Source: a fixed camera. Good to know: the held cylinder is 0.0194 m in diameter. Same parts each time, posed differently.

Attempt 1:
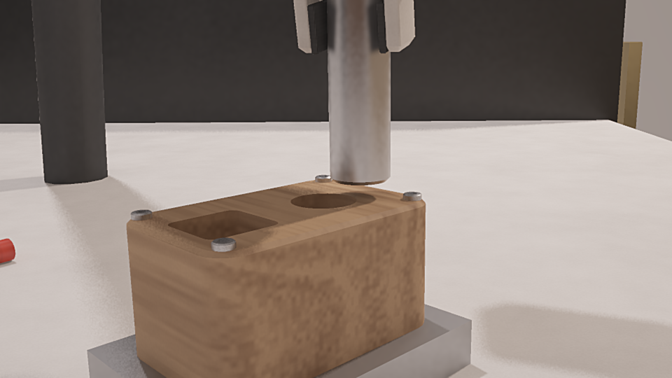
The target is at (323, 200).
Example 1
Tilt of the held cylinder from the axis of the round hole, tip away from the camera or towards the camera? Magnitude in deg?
0°

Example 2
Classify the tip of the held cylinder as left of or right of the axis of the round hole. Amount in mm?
right, 11.7 mm

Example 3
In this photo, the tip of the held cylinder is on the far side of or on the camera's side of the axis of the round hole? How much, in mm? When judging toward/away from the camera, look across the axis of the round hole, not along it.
far side, 6.7 mm

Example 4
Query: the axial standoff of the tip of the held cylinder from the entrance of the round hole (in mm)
5.0 mm

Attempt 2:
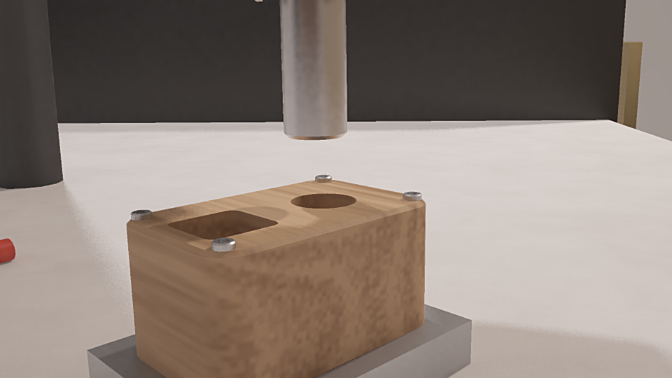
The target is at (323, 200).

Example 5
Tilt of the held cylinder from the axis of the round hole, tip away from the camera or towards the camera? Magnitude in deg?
0°

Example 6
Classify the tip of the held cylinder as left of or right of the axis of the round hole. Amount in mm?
left, 2.0 mm

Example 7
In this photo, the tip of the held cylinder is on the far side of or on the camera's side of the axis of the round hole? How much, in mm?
far side, 0.7 mm

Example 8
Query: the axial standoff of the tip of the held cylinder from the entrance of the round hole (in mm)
20.1 mm

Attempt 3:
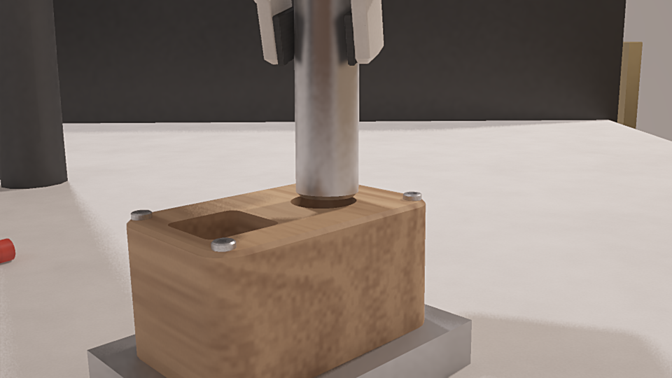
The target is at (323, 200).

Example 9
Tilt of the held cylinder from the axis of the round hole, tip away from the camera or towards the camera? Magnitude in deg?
towards, 3°

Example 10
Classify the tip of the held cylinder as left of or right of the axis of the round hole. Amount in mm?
right, 1.1 mm

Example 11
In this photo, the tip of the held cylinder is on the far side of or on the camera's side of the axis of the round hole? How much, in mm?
camera's side, 1.8 mm

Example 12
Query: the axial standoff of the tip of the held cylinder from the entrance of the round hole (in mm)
2.1 mm

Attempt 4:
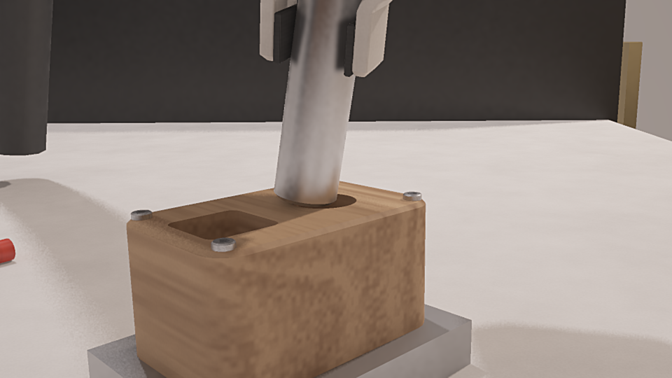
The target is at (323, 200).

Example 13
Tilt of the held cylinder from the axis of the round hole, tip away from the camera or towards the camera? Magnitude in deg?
away, 3°

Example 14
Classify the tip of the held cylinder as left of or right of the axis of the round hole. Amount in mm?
left, 5.8 mm

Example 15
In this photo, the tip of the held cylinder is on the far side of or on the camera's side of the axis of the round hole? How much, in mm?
camera's side, 3.0 mm

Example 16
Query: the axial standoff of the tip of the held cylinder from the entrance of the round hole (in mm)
1.5 mm

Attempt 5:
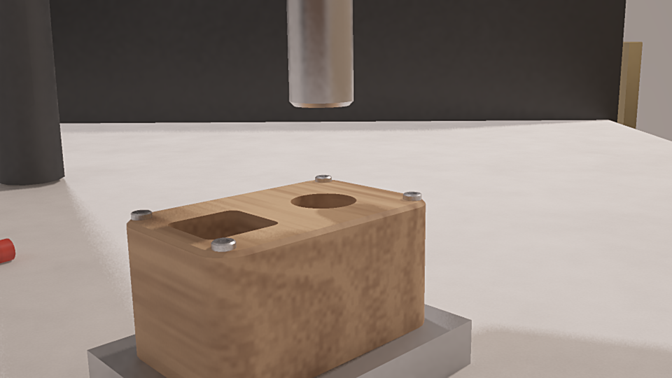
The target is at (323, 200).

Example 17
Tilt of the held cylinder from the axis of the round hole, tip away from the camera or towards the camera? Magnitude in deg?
0°

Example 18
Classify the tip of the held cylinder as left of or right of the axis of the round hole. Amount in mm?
0.0 mm

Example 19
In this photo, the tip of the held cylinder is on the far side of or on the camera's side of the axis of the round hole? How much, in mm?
0.0 mm

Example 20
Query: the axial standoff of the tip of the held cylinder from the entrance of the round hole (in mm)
29.7 mm

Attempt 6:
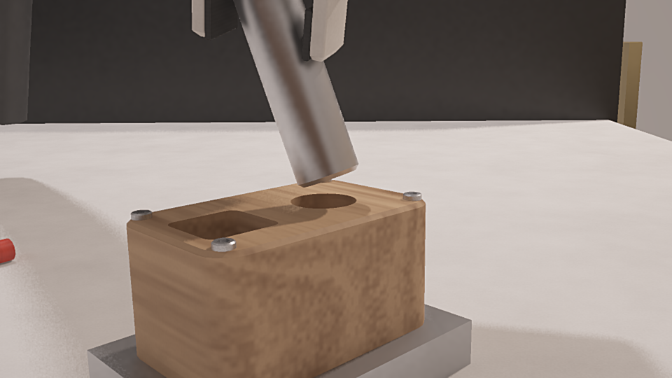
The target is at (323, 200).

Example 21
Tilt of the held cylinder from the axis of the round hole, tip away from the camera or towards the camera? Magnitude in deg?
towards, 9°

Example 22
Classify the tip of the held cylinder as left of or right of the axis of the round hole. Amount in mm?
right, 2.0 mm

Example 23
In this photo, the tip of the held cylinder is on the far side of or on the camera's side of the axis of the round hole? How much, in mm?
camera's side, 6.6 mm

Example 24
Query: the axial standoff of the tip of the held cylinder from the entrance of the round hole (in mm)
8.3 mm

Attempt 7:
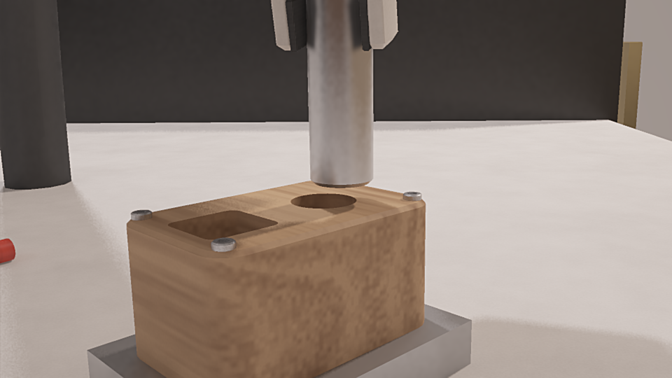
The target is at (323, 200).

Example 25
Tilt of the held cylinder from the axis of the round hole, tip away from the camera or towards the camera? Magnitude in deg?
0°

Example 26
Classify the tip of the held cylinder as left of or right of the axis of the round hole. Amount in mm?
right, 5.8 mm

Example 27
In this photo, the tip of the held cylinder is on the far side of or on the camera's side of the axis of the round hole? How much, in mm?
camera's side, 2.1 mm

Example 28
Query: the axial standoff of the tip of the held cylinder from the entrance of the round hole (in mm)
6.1 mm
